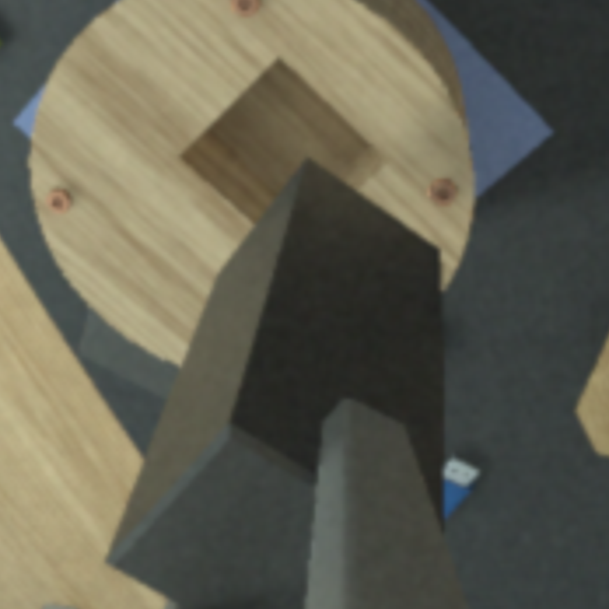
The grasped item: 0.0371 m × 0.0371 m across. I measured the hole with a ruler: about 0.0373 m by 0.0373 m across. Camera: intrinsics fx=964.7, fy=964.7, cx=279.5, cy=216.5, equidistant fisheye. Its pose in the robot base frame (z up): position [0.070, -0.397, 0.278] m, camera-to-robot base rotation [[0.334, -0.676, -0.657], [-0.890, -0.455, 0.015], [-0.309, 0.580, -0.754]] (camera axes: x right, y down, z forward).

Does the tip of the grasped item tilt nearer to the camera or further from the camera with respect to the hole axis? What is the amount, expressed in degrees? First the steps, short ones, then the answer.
Tip at (328, 259)
50 mm back along its center line: (303, 385)
If it were straight, that would be at (303, 385)
The difference has a component of 0.3 px nearer to the camera
At about 4.33 px/mm, that's 0.3 / 4.33 = 0.1 mm
Its tail end leans asin(0.1 / 50) = 0° that way
Final answer: 0°
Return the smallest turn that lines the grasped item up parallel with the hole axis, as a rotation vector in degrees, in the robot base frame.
[0, 0, 0]
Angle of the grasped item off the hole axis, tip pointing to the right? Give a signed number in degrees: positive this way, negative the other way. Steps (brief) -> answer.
Tip at (328, 259)
50 mm back along its center line: (303, 385)
If it were straight, that would be at (303, 385)
The difference has a component of 0.7 px to the left
At about 5.38 px/mm, that's 0.7 / 5.38 = 0.1 mm
Its tail end leans asin(0.1 / 50) = 0° that way
Final answer: 0
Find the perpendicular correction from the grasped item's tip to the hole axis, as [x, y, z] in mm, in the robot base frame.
[8.0, 18.3, -0.3]
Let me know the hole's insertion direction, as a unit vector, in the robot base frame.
[-0.25, 0.09, -0.96]
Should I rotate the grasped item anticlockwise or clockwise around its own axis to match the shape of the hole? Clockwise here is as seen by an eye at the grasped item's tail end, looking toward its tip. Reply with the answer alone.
clockwise
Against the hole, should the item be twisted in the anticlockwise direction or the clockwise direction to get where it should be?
clockwise
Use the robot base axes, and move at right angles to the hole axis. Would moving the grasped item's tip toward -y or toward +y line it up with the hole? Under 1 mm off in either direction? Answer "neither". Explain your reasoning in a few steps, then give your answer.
Move to the right ≈ -16.5 mm, along [0.17, -0.98, -0.14]
Move further from the camera ≈ -11.3 mm, along [-0.95, -0.19, 0.23]
y: -16.5 × -0.98 + -11.3 × -0.19 = 18.3 mm
Final answer: +y
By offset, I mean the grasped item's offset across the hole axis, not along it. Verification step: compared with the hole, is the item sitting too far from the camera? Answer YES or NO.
YES
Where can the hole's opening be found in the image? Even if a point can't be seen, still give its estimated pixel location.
(282, 159)
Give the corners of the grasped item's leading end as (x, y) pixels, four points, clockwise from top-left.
(309, 161), (434, 247), (344, 347), (225, 269)
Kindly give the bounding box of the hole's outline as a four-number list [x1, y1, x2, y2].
[178, 56, 389, 253]
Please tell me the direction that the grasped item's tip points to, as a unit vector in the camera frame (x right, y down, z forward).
[0.14, -0.43, 0.89]
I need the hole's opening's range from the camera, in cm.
23.8 cm
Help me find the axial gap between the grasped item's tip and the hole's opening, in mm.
23.3
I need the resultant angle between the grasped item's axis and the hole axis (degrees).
0
